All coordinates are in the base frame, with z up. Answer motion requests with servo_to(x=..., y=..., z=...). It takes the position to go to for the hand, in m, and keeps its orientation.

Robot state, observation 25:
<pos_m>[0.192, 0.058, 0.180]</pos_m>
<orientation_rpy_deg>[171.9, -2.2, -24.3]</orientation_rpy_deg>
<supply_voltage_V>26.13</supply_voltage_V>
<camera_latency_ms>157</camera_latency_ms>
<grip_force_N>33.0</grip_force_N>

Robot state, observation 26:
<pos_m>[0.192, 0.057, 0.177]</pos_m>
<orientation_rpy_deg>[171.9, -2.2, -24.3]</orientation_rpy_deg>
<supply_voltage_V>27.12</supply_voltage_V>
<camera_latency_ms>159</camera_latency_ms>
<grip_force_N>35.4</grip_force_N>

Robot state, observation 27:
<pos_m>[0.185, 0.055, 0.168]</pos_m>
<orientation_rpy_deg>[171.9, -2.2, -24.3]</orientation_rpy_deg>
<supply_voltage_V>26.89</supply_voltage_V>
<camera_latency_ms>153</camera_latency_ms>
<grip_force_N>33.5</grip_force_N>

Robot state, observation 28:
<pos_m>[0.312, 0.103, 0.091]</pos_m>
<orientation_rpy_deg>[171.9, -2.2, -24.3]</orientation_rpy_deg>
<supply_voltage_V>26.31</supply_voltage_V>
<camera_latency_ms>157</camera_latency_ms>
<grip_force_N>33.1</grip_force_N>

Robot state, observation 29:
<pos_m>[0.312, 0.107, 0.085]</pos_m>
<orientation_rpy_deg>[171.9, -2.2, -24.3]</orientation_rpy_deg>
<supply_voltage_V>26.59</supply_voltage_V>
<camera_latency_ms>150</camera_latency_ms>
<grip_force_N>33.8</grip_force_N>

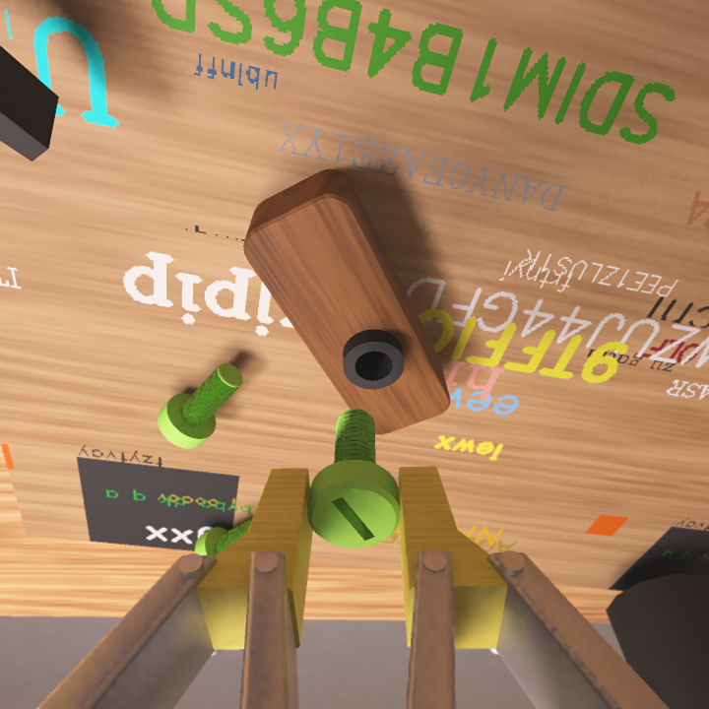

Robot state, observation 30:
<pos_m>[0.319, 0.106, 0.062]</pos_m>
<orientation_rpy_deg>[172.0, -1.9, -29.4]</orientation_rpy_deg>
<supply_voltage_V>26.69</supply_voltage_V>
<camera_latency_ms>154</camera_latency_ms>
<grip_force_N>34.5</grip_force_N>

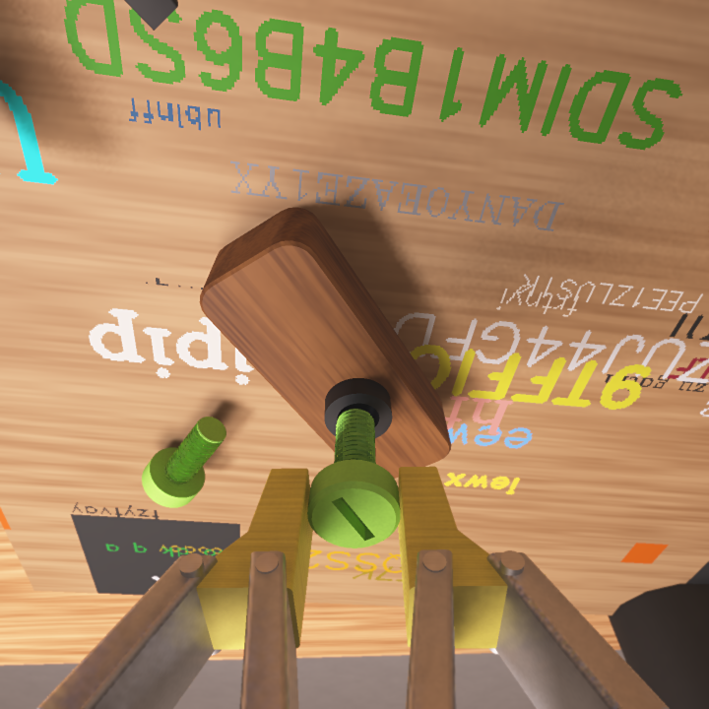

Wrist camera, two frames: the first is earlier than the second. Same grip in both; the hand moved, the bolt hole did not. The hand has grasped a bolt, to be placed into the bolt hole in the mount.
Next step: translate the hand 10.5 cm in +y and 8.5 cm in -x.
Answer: servo_to(x=0.234, y=0.211, z=0.062)
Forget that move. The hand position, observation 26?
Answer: [0.192, 0.057, 0.177]
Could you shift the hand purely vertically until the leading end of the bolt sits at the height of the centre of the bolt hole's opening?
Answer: servo_to(x=0.319, y=0.106, z=0.060)
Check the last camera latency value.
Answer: 154 ms
